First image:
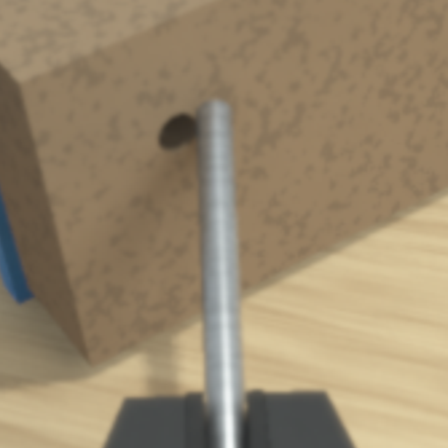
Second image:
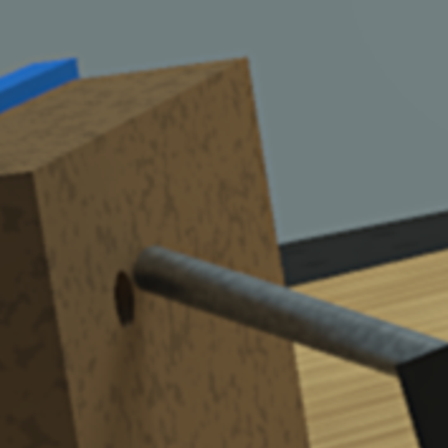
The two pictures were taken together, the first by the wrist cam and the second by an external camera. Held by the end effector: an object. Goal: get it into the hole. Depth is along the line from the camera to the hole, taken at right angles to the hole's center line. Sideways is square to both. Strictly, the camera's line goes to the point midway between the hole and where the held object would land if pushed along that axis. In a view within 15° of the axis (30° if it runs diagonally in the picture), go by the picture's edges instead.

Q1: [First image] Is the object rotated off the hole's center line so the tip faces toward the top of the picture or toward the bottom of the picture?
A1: Up
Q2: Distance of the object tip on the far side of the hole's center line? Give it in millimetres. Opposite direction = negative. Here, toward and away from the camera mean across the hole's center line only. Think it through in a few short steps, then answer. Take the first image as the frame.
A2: The first image: tip at (213, 110), hole at (177, 133)
The second image: tip at (148, 267), hole at (124, 300)
Let g be the gap along the axis, d the offset away from the first image's camera, and s the offset downward in the first image
s ≈ -5.1 mm
In the first image it looks 1.4 mm out along the axis: 0.69 g + 0.72 d + 0.02 s = 1.4
In the second image it looks 2.6 mm out along the axis: 0.95 g + 0.21 d - 0.24 s = 2.6
Solving: g = 1.3 mm, d = 0.9 mm
=> 0.9
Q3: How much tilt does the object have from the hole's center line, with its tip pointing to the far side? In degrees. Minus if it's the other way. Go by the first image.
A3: 4
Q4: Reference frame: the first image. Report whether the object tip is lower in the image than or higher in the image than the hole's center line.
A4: Higher
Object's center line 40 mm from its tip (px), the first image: (224, 393)
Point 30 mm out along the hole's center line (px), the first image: (314, 263)
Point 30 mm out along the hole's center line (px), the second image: (434, 262)
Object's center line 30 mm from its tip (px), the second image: (378, 345)
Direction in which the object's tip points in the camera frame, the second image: [-0.79, -0.17, 0.59]
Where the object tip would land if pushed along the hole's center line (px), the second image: (136, 269)
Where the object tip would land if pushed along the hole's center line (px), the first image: (208, 105)
